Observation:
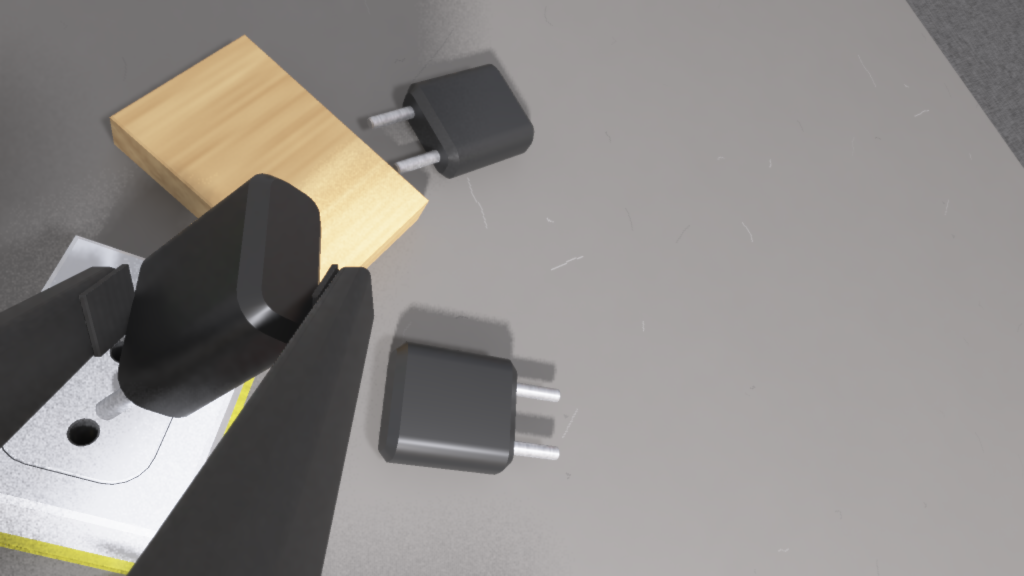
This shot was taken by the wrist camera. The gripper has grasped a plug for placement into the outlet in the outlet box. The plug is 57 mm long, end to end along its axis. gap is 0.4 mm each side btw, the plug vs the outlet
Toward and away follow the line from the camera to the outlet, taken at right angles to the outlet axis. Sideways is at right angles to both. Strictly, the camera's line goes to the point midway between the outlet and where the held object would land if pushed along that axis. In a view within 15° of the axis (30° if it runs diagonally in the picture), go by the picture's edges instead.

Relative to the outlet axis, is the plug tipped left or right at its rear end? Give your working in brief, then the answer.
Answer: Tip at [113, 370]
50 mm back along its center line: [269, 265]
If it were straight, that would be at [98, 257]
The difference has a component of 171.5 px right
At about 6.39 px/mm, that's 171.5 / 6.39 = 26.8 mm
Its rear end leans asin(26.8 / 50) = 32° that way, so its tip points left
Answer: right

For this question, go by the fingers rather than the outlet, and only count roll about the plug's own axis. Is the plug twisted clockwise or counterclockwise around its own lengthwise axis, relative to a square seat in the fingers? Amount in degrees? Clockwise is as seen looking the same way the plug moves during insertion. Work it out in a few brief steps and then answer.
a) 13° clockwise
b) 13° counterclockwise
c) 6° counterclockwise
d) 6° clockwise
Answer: Across its tip, its midline runs from [103, 367] to [123, 374]
Square in the fingers, that would run from [104, 365] to [122, 375]
So it's rolled about 13° counterclockwise
Answer: b

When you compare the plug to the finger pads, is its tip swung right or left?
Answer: left

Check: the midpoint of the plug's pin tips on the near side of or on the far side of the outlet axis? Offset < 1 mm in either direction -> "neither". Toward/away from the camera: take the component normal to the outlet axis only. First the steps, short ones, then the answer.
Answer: Tip at [113, 370], outlet at [104, 390]
Gap along the axis ≈ 2.6 mm
Pushed straight in, it lands at [114, 375]
Its miss has a component of 13.6 px to the far side
Scale that way ≈ 4.39 px/mm
Offset = 13.6 / 4.39 = 3.1 mm
Answer: far side

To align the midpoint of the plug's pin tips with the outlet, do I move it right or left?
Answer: left

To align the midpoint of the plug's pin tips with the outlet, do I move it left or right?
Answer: left

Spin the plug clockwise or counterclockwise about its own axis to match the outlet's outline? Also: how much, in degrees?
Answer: clockwise, 11°

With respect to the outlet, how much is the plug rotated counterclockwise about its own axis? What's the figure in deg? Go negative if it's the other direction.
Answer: 11

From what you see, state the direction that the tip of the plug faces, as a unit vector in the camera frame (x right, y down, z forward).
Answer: [-0.80, 0.43, 0.41]

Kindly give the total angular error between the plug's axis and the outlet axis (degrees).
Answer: 32°
